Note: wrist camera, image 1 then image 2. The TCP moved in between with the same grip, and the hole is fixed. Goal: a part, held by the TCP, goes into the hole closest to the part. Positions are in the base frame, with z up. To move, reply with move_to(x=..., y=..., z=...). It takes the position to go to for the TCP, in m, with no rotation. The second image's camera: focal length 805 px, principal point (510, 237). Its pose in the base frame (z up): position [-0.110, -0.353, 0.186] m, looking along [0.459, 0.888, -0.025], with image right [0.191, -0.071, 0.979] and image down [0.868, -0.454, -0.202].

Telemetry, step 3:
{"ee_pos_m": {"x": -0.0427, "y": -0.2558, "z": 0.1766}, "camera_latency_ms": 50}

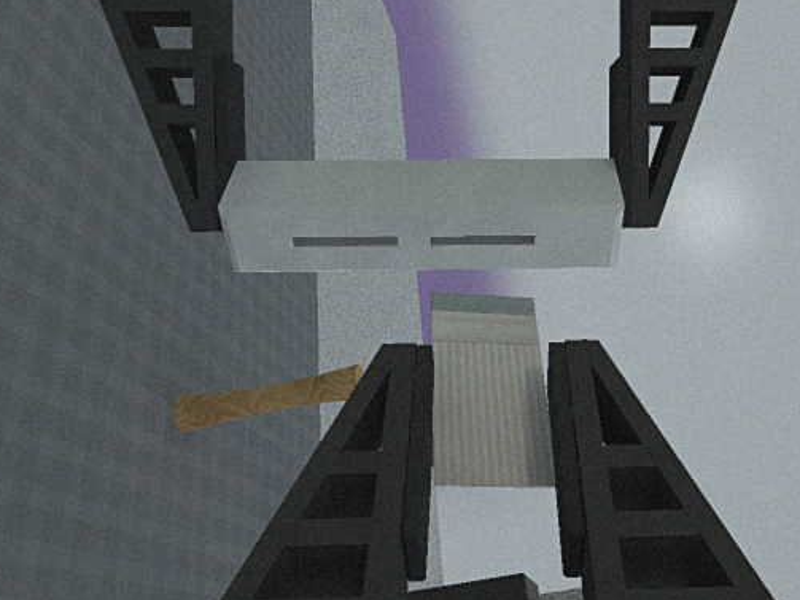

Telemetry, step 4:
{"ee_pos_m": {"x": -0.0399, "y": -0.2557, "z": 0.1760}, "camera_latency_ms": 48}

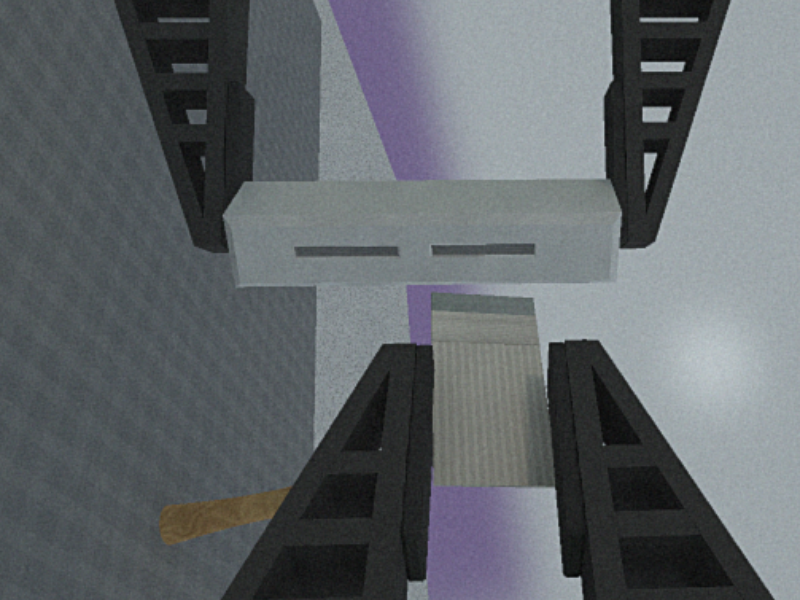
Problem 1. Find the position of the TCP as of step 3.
{"x": -0.0427, "y": -0.2558, "z": 0.1766}
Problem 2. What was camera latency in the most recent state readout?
48 ms
